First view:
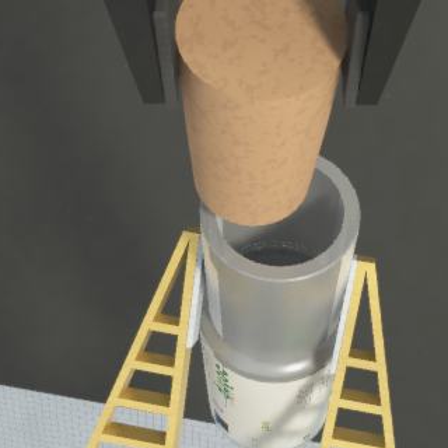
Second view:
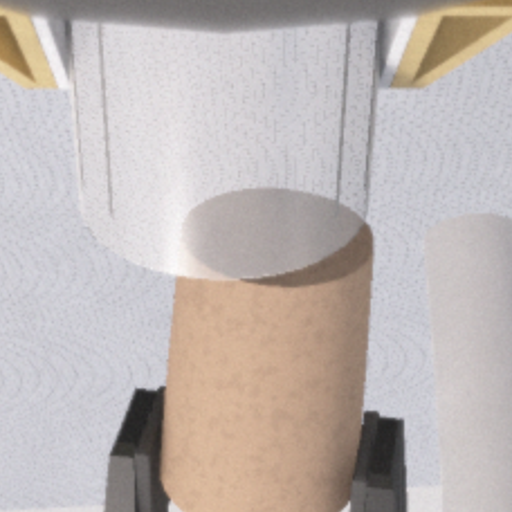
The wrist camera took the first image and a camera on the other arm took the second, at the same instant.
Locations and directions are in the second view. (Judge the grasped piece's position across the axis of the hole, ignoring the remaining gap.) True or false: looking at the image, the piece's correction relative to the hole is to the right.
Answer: False
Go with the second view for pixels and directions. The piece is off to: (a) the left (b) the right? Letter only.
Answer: b
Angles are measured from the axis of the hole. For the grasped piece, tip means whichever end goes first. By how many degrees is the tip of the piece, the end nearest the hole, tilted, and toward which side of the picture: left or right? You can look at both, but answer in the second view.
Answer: 3° to the right
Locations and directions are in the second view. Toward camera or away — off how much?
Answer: 3.1 mm away from the camera.
